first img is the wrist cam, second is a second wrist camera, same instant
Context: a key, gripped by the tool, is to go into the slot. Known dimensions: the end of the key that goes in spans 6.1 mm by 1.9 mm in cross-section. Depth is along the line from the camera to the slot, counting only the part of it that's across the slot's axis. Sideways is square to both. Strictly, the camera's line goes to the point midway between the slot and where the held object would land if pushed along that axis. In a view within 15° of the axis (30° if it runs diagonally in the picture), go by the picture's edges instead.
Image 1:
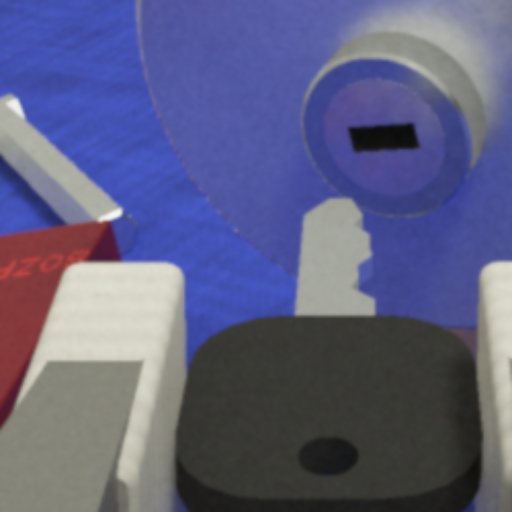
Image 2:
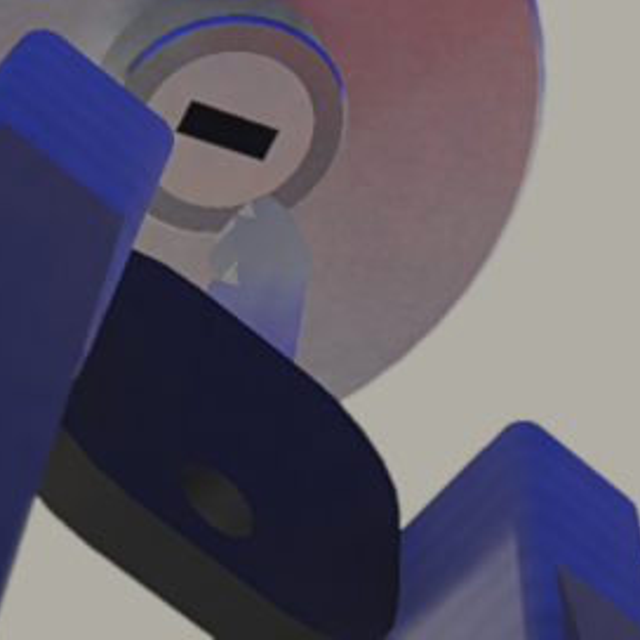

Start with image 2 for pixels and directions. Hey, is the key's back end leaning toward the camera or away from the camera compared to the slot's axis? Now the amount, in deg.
Toward, 15°
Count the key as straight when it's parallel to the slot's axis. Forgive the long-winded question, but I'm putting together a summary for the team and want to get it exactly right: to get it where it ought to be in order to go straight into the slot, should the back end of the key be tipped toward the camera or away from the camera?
Away
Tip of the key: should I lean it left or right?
Left.
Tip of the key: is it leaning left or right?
Right.
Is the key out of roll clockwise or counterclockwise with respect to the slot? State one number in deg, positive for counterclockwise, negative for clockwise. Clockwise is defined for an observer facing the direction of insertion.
-14
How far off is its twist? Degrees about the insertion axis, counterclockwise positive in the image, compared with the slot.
-14
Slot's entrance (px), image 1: (383, 137)
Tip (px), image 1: (340, 208)
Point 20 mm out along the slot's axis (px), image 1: (304, 252)
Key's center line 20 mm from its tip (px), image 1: (334, 338)
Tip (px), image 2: (268, 212)
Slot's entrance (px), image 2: (227, 130)
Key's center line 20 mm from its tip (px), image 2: (234, 357)
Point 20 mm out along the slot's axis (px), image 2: (293, 292)
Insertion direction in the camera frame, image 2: [-0.29, -0.45, 0.85]
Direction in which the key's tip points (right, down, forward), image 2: [0.00, -0.29, 0.96]
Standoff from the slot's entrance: 11.8 mm
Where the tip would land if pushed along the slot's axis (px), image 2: (231, 123)
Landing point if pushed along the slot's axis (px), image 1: (385, 143)
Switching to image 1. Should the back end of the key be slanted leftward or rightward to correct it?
It should be slanted leftward.
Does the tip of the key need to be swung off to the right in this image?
Yes.
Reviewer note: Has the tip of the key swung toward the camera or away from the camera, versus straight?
The tip has swung 13° away from the camera.
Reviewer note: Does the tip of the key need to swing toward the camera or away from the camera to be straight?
The tip needs to swing 13° toward the camera.
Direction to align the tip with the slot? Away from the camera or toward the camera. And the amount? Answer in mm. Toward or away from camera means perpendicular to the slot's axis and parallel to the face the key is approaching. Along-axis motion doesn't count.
Toward, 0.4 mm
